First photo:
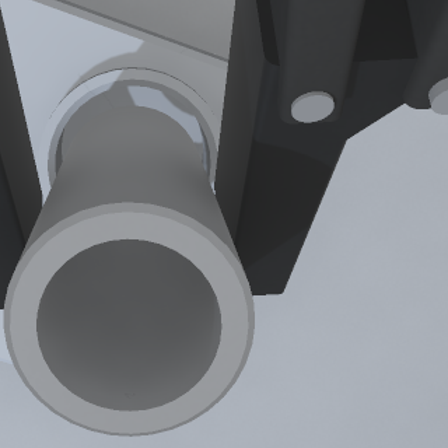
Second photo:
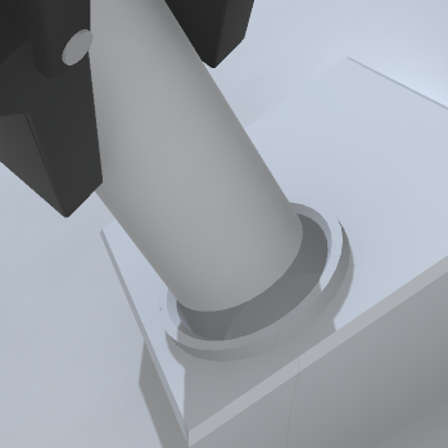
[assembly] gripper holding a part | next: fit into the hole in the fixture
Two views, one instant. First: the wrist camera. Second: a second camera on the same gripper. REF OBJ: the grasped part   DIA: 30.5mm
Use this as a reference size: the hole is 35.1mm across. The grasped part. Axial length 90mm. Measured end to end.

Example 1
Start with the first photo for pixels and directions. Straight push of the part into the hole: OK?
Yes. It's lined up and straight, so slide it straight in.
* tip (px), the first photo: (132, 176)
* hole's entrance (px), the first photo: (132, 167)
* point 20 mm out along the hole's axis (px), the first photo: (133, 186)
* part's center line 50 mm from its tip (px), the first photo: (131, 238)
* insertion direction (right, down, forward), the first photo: [0.00, -0.36, 0.93]
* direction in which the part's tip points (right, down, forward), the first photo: [0.01, -0.37, 0.93]
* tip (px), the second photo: (234, 254)
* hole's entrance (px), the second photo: (245, 266)
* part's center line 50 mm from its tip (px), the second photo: (105, 66)
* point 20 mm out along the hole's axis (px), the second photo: (197, 199)
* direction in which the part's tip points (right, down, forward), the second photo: [0.54, 0.74, 0.41]
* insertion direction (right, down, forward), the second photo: [0.54, 0.73, 0.41]
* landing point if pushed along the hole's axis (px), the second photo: (241, 264)
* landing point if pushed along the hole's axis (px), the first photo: (132, 173)
